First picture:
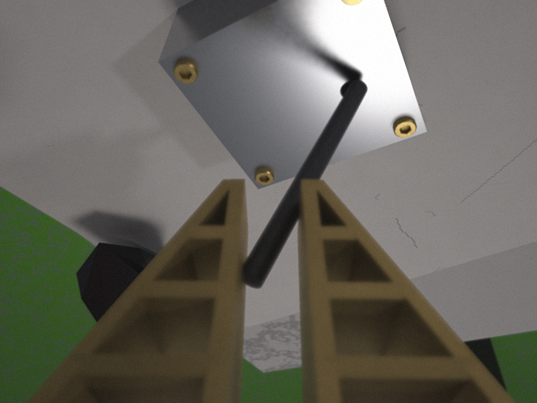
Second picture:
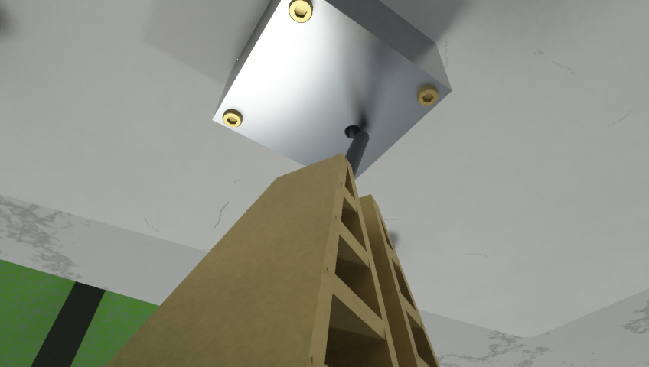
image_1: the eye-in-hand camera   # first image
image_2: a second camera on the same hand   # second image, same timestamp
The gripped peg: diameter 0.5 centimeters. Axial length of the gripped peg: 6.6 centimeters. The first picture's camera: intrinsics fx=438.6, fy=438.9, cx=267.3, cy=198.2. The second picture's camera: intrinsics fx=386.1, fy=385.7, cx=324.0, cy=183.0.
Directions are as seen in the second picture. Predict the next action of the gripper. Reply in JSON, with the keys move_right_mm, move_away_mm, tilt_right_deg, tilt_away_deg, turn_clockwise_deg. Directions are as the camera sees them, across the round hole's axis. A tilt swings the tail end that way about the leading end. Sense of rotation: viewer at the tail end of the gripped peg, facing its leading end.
{"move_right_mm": -3.1, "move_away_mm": -0.2, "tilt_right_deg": 9, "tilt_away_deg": 21, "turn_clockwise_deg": 0}
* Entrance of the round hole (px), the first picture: [351, 90]
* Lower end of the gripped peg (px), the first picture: [358, 87]
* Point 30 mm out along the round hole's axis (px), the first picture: [362, 164]
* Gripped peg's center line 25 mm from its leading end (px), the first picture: [327, 144]
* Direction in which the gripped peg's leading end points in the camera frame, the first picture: [0.43, -0.68, 0.59]
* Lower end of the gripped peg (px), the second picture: [362, 137]
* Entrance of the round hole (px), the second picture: [353, 132]
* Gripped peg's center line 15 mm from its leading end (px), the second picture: [355, 152]
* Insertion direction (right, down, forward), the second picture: [0.03, -0.73, 0.68]
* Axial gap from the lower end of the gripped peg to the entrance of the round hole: 3 mm
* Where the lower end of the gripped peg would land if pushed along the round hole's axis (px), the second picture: [361, 132]
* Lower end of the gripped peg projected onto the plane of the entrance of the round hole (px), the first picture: [357, 81]
